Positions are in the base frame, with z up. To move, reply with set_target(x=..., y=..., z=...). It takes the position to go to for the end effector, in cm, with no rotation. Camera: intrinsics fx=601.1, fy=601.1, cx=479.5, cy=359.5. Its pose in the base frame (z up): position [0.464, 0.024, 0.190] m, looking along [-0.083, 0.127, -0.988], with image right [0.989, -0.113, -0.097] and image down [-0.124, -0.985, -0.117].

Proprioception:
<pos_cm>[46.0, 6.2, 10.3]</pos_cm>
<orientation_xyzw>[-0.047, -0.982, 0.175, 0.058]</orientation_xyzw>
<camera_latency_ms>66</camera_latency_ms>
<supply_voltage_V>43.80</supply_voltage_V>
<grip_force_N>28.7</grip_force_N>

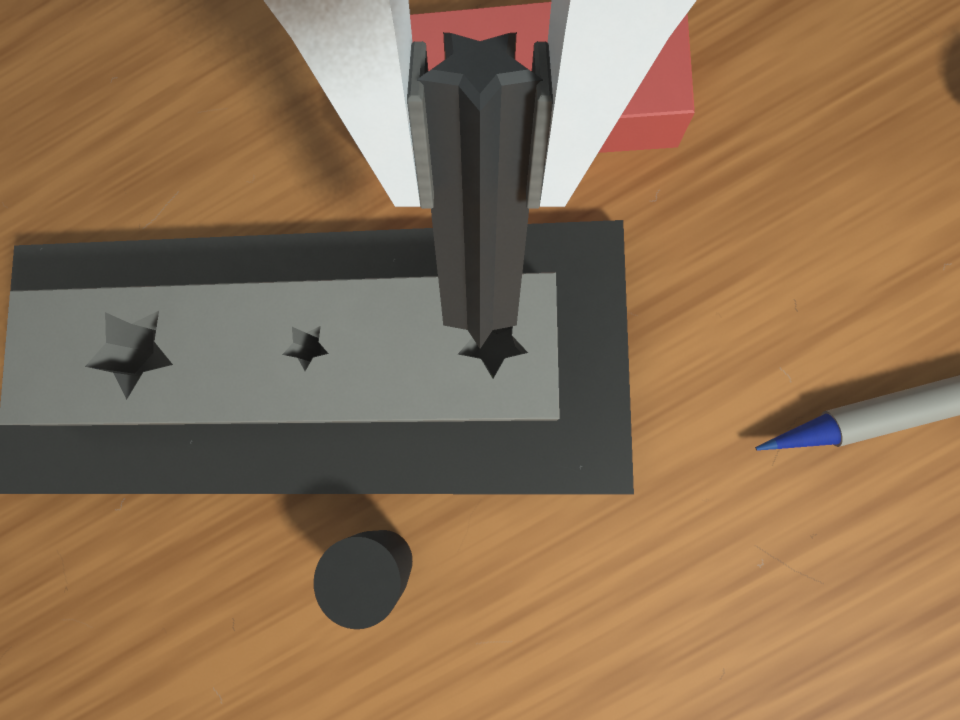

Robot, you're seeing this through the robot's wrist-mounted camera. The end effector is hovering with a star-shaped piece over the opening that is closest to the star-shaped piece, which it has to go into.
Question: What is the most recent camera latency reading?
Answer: 66 ms
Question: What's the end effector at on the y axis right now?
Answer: 6.2
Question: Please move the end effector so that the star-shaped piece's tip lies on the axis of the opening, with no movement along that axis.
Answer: set_target(x=46.0, y=6.2, z=10.3)
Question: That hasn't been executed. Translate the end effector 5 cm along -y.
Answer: set_target(x=46.0, y=1.2, z=10.3)
